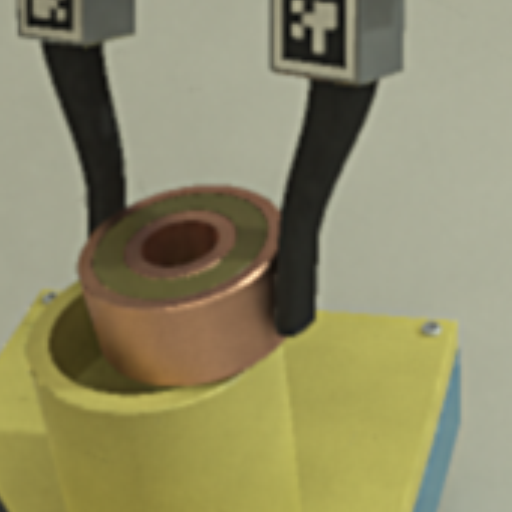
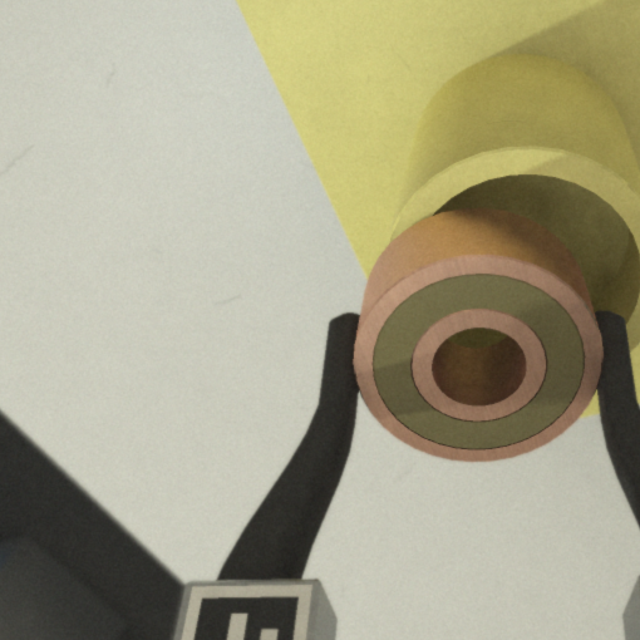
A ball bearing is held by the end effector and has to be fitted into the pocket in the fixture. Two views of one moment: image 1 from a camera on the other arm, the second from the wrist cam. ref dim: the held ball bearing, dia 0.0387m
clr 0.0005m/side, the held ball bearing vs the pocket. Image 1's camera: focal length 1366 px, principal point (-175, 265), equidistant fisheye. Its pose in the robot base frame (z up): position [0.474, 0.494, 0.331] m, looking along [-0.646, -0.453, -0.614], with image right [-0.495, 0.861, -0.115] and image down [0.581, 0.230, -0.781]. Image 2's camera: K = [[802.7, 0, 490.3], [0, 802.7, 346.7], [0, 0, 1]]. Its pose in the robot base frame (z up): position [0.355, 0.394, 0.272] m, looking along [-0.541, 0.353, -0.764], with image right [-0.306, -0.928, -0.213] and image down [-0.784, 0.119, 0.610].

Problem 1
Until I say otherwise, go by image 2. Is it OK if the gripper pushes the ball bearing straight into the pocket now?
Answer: No. Swing the ball bearing's tail end 3° left and 2° to the far side, pivoting on its leading end. Shift the ball bearing 8.3 mm right and 4.9 mm to the near side. Then slide it straight in.
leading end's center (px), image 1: (199, 317)
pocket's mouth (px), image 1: (150, 326)
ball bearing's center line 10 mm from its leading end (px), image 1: (188, 274)
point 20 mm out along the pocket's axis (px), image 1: (132, 239)
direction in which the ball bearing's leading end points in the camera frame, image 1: [0.35, 0.80, 0.48]
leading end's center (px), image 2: (476, 312)
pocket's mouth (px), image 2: (524, 284)
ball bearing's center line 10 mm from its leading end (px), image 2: (477, 343)
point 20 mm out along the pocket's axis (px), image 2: (527, 351)
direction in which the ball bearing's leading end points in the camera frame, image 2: [-0.04, -0.54, 0.84]
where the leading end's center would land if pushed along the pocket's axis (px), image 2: (476, 308)
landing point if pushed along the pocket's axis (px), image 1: (200, 323)
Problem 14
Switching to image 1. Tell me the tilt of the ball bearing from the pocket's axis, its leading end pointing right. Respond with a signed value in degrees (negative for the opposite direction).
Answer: 4
